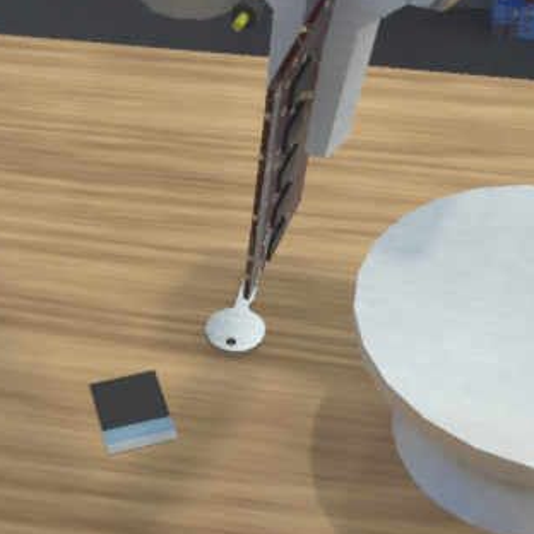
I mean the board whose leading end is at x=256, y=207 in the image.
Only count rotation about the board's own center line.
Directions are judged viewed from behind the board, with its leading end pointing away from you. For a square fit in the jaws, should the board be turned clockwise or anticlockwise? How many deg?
7.8° clockwise
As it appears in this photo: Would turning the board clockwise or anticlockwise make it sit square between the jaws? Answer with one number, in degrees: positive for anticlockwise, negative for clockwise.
7.8
